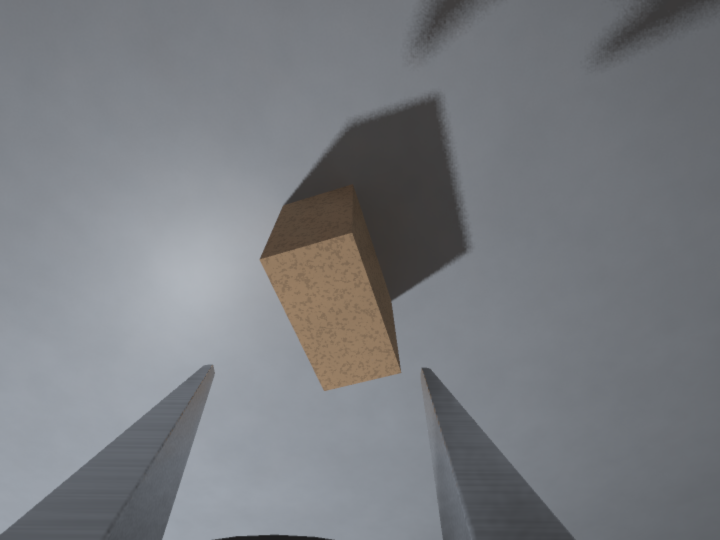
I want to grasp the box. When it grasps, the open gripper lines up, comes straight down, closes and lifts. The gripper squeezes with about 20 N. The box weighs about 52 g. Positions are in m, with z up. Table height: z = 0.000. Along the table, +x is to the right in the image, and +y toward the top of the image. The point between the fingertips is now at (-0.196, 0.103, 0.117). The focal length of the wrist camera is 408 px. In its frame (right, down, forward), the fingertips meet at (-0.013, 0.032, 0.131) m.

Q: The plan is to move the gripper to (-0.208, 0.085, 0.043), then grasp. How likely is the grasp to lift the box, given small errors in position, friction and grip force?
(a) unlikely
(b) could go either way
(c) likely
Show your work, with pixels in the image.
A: Open fingertips: (241, 290) and (373, 292)
Their height above the table: 0.043 m
Way in: a finger hits the box at (375, 314).
Answer: a

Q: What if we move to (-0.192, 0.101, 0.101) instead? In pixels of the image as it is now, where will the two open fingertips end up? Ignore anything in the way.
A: (239, 340) and (425, 343)

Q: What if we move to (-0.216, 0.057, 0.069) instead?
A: (220, 371) and (358, 372)

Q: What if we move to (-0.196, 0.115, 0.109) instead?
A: (215, 320) and (419, 323)

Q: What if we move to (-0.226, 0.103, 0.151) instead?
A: (51, 468) and (321, 470)

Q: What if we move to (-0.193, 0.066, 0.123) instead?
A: (235, 460) and (423, 462)

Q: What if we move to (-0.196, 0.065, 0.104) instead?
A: (241, 418) and (409, 419)

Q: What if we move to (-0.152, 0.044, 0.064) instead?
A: (354, 382) and (485, 384)

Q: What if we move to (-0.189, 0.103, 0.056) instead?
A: (271, 272) and (417, 275)
